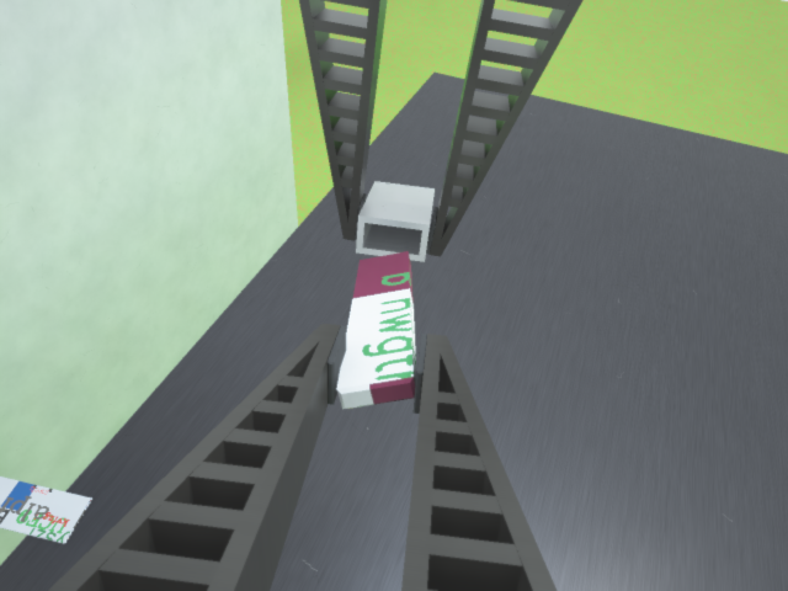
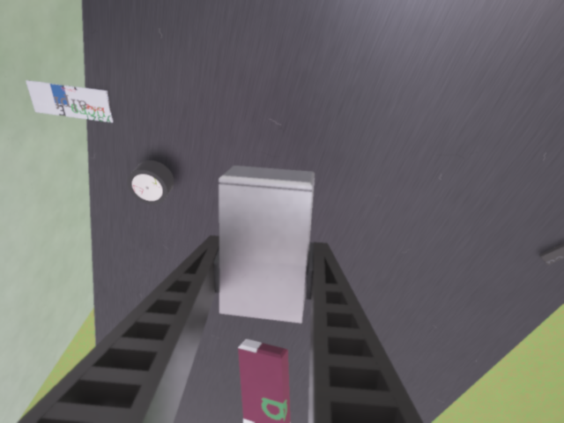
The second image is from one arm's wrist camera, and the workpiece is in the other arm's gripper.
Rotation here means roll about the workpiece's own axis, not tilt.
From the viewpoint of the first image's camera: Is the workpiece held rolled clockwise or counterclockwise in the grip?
counterclockwise
